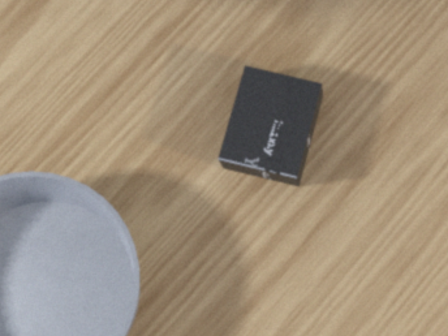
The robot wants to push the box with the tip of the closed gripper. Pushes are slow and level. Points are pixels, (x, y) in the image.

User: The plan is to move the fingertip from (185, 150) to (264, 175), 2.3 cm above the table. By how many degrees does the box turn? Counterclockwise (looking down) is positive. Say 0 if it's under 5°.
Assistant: 39
